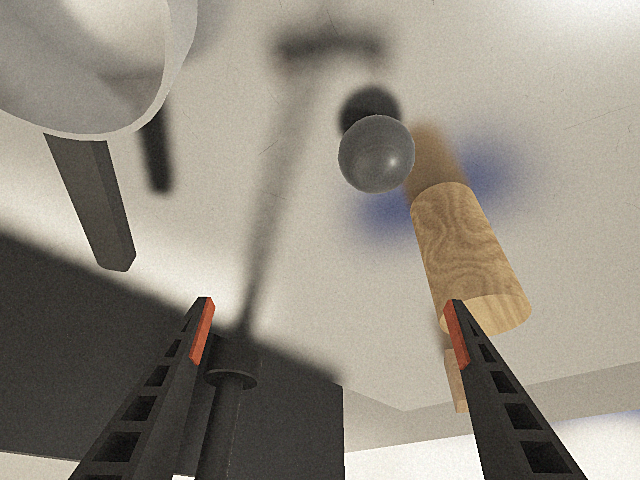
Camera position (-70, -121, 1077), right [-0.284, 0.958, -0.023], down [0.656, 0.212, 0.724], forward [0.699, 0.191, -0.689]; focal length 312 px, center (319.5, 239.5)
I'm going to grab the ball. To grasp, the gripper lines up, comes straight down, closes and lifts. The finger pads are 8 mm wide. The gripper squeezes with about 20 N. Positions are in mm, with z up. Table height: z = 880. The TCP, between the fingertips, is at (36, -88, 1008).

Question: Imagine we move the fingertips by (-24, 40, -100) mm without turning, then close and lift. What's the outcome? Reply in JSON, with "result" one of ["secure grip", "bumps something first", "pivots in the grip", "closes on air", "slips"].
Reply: {"result": "secure grip"}
